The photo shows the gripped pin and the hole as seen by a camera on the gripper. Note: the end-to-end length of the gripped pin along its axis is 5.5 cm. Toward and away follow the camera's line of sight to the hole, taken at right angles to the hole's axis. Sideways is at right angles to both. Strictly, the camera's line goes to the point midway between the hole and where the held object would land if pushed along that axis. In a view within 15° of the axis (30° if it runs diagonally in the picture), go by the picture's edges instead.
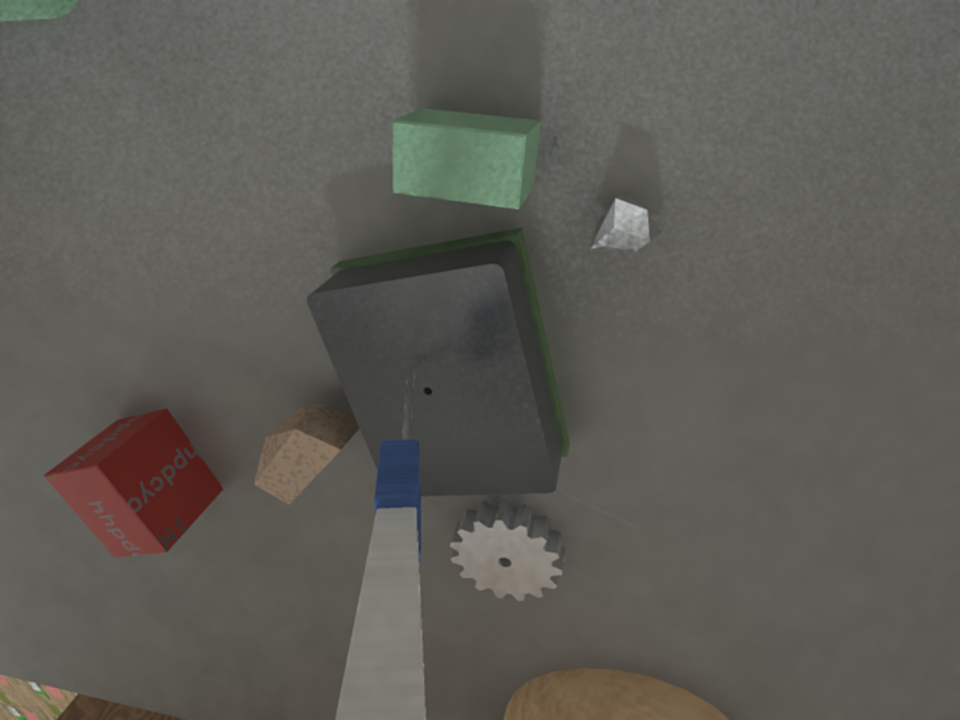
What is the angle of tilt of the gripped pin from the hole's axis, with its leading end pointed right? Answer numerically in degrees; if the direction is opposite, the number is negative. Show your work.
Leading end at (411, 365)
20 mm back along its center line: (408, 410)
If it were straight, that would be at (388, 400)
The difference has a component of 22.8 px right
At about 3.47 px/mm, that's 22.8 / 3.47 = 6.6 mm
Its back end leans asin(6.6 / 20) = 19° that way, so its leading end points left
Answer: -19
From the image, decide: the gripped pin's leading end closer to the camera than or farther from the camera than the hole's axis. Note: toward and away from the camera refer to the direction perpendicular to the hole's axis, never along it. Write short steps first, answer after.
Leading end at (411, 365), hole at (427, 391)
Gap along the axis ≈ 1.1 mm
Pushed straight in, it lands at (412, 363)
Its miss has a component of 15.9 px closer to the camera
Scale that way ≈ 2.46 px/mm
Offset = 15.9 / 2.46 = 6.5 mm
Answer: closer
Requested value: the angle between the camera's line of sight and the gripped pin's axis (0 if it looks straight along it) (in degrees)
42°
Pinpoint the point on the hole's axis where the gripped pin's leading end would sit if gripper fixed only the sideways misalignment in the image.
(426, 393)
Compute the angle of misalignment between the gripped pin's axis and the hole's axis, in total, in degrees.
19°
